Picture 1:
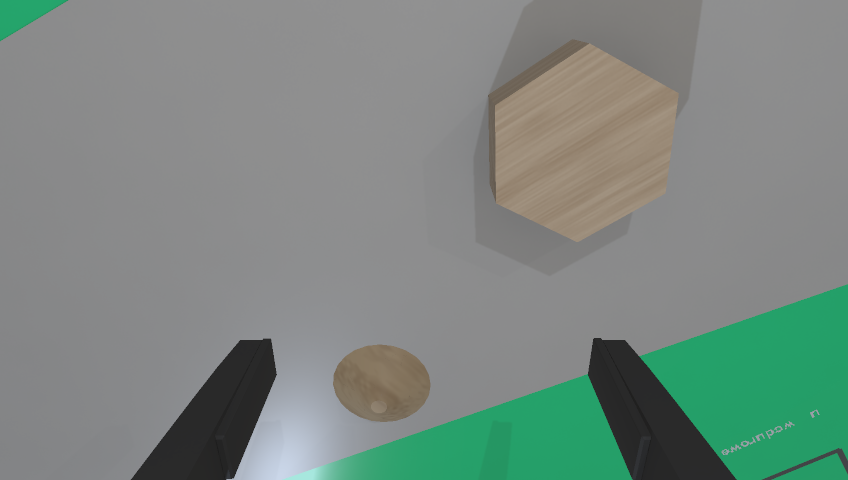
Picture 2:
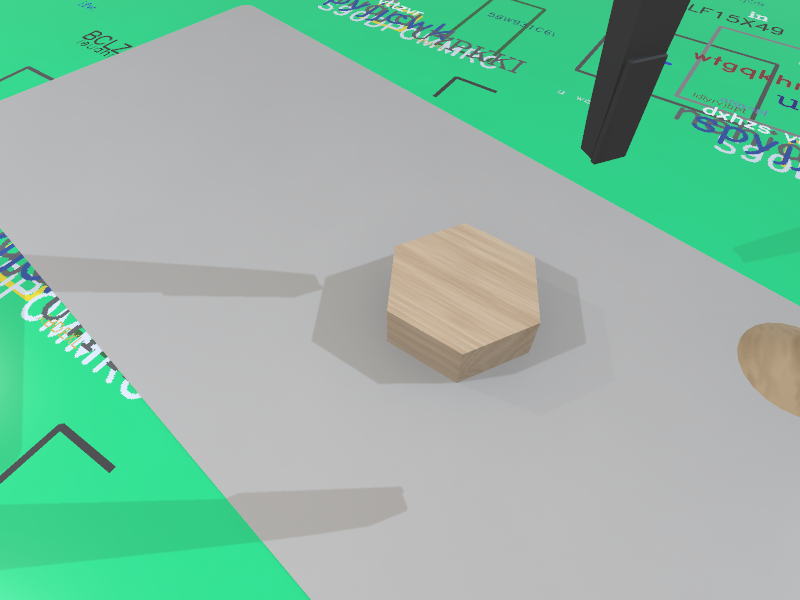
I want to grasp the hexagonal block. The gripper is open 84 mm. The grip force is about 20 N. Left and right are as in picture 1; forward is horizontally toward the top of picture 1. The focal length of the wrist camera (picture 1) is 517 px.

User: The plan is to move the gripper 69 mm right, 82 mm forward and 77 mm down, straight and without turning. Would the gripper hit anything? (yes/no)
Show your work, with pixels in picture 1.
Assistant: Path of the gripper's tip: [431, 356] to [639, 15]
Height above the table: 71 mm to -6 mm
After 122 mm, a finger hits the table at [764, 17].
Answer: yes

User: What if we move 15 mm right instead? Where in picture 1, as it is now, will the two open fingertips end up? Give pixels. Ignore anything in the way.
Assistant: [329, 357] and [645, 357]

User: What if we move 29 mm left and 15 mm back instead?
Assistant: [178, 398] and [478, 398]

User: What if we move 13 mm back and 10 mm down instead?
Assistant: [288, 371] and [573, 371]

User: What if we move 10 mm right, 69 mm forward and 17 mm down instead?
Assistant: [300, 79] and [649, 76]

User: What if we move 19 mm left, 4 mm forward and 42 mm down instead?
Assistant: [251, 267] and [499, 267]

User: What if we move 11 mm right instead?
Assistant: [314, 356] and [630, 356]

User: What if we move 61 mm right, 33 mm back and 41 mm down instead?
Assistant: [482, 359] and [714, 359]

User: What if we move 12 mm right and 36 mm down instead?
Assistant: [339, 289] and [594, 288]
